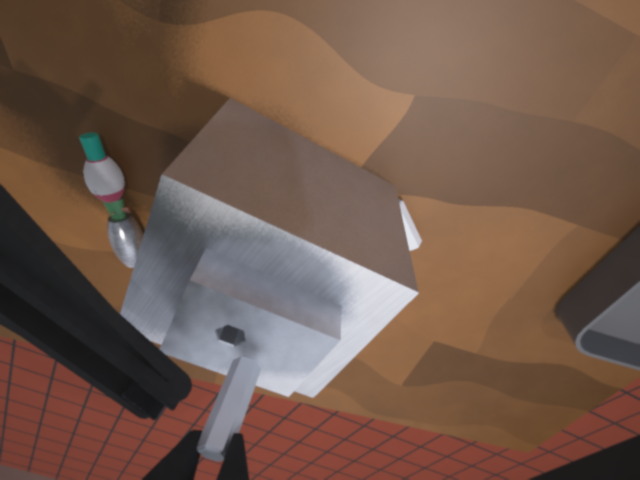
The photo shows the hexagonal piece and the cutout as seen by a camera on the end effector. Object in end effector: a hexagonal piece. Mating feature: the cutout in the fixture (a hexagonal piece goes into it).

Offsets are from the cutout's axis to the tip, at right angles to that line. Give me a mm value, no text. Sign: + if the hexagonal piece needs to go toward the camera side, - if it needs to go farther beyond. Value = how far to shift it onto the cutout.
8

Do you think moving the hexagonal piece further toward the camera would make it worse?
No

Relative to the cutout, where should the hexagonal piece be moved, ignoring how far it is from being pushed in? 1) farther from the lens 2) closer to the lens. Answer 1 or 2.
2

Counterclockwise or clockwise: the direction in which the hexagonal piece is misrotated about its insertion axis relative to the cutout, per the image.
counterclockwise

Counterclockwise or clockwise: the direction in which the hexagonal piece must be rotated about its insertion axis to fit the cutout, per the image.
clockwise

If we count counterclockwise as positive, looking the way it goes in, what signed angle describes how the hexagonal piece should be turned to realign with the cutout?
-11°

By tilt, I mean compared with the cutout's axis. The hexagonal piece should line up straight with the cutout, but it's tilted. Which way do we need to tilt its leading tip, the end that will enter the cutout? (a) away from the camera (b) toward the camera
a

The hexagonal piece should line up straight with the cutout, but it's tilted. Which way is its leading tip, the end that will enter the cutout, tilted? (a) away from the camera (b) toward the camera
b

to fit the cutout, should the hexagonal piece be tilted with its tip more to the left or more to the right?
left

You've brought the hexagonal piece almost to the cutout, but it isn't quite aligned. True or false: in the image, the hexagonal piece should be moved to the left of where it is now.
True
